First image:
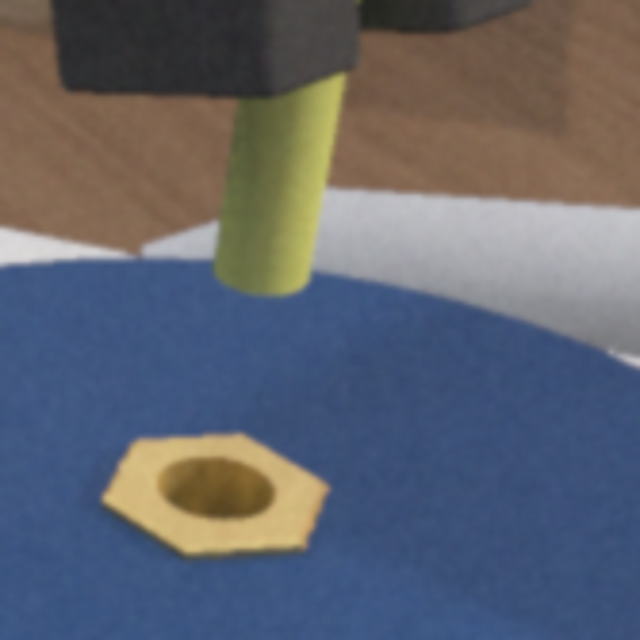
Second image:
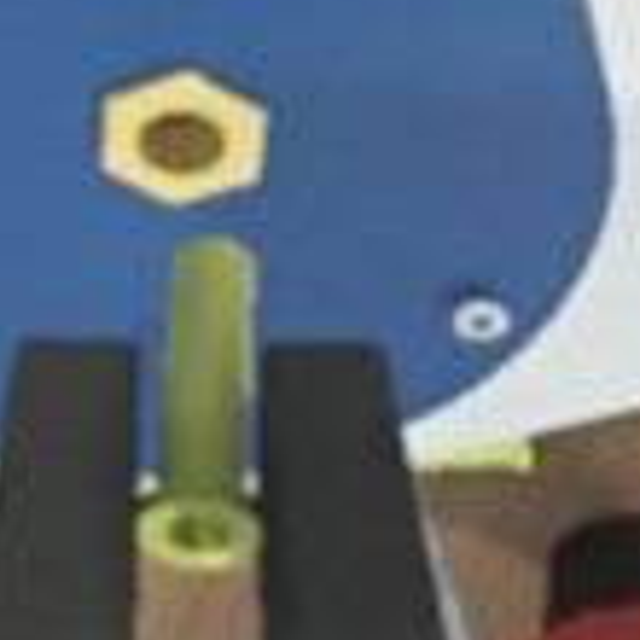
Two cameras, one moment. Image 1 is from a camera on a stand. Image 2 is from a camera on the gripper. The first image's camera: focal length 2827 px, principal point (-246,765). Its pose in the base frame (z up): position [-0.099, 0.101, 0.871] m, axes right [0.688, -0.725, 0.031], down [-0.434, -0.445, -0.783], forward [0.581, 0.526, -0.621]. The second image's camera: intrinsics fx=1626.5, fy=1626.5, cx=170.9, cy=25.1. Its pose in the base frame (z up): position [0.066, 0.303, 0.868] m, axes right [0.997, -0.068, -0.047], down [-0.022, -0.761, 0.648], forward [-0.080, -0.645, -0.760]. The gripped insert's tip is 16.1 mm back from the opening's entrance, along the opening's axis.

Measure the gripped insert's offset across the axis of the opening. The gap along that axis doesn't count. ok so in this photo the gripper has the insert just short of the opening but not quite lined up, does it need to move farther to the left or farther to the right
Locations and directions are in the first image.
farther to the left

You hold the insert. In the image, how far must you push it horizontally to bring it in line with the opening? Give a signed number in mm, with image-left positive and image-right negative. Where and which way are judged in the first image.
+0.7 mm

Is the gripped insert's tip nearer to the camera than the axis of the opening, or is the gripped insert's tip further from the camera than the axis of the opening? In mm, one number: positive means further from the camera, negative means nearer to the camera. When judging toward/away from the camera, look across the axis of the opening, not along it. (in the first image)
3.7

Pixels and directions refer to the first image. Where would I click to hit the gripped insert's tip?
(260,271)

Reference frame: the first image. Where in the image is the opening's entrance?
(216,488)

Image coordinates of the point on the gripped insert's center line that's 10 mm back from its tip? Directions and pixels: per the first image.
(281,143)

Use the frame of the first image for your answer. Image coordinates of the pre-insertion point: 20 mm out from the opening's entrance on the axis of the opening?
(254,245)

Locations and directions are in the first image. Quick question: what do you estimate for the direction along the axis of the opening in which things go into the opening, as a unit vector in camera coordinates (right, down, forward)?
[-0.03, 0.78, 0.62]

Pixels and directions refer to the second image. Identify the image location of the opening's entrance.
(181,143)

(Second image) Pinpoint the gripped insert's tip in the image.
(213,263)

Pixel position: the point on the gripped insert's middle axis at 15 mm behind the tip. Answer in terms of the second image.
(205,409)

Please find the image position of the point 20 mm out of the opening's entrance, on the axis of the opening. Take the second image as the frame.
(171,309)

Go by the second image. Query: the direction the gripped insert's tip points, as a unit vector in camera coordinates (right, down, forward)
[0.06, -0.66, 0.75]

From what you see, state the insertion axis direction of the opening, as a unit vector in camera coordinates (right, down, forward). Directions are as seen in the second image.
[0.05, -0.65, 0.76]

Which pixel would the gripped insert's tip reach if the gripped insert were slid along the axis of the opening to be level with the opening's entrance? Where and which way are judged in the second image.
(217,133)

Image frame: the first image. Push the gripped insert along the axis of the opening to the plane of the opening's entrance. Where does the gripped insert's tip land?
(229,463)

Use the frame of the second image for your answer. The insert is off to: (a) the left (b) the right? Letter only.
b

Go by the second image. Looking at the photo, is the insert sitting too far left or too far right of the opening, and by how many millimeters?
Too far right, 3.4 mm
